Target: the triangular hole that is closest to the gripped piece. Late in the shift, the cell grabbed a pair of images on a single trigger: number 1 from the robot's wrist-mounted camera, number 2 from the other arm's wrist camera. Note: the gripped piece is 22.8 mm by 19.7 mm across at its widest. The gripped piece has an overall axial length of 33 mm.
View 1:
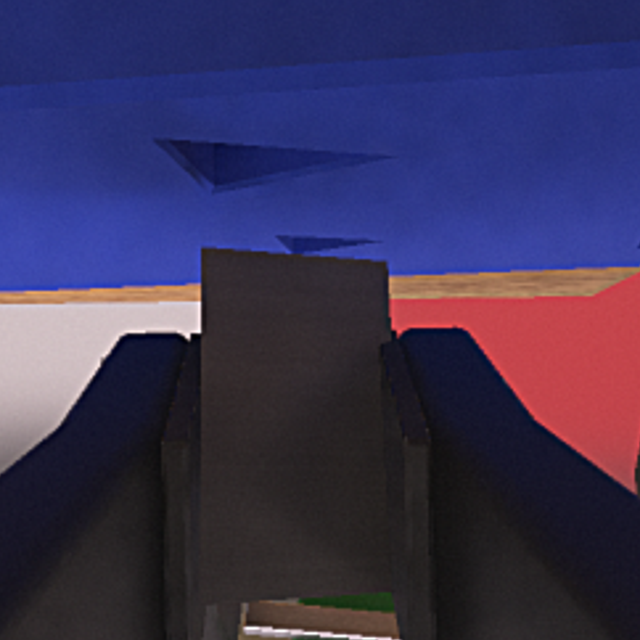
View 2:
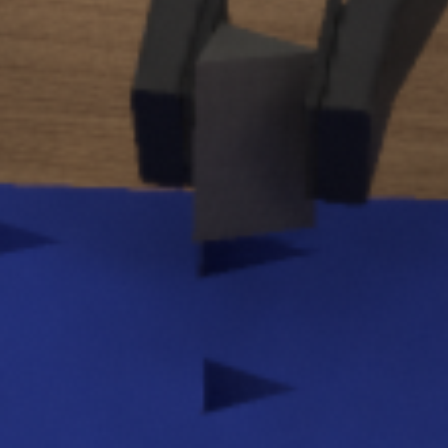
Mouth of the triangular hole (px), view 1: (253, 164)
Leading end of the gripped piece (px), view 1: (268, 263)
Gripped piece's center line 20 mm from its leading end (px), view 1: (271, 458)
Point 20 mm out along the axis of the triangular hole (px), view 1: (256, 359)
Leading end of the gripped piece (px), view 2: (241, 219)
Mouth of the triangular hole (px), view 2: (240, 247)
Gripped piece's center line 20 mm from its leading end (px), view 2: (244, 114)
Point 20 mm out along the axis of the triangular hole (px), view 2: (243, 147)
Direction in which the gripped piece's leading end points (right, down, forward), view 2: [-0.04, 0.91, 0.42]
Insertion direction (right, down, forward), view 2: [-0.04, 0.91, 0.42]
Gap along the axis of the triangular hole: 9.2 mm
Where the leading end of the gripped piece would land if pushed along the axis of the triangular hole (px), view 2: (239, 266)
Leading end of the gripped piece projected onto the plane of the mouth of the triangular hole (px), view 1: (266, 180)
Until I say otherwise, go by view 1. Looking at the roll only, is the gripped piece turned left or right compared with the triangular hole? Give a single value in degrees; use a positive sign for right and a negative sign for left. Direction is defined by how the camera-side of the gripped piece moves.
9
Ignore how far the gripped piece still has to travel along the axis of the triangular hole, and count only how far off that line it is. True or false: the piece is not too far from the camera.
False
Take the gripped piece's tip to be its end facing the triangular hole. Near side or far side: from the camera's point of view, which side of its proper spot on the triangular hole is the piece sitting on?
Far side
